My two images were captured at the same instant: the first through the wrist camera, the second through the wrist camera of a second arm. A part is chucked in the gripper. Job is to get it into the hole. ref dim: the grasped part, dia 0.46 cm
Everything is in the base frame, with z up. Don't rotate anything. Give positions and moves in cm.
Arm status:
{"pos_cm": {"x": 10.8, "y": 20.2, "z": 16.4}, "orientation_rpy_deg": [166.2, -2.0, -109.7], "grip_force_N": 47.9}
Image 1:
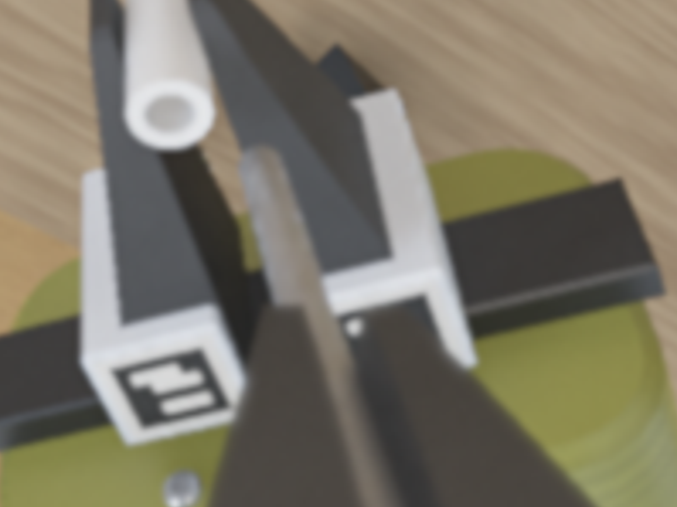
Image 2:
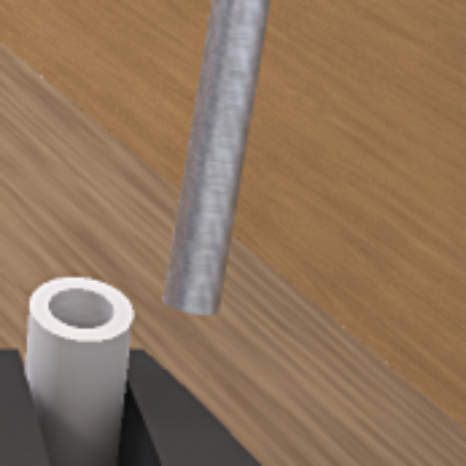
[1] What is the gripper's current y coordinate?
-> 20.2 cm
